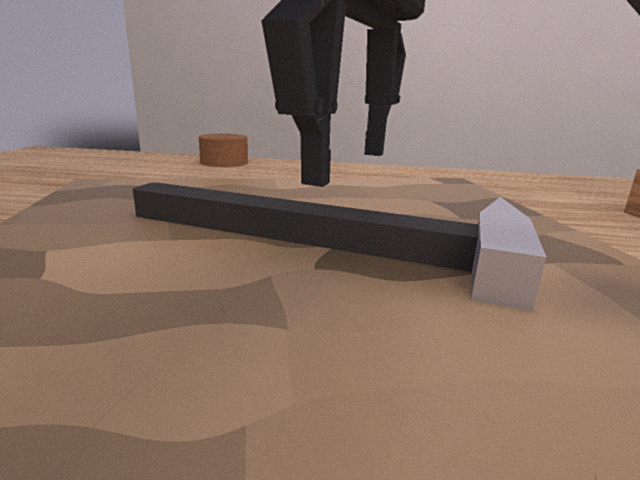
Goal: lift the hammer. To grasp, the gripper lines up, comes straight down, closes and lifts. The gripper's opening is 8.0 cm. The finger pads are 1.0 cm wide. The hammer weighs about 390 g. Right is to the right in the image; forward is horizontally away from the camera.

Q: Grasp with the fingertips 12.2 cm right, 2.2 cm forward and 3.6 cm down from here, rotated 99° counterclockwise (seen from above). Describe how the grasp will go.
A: A finger catches its edge, and pushes it aside.
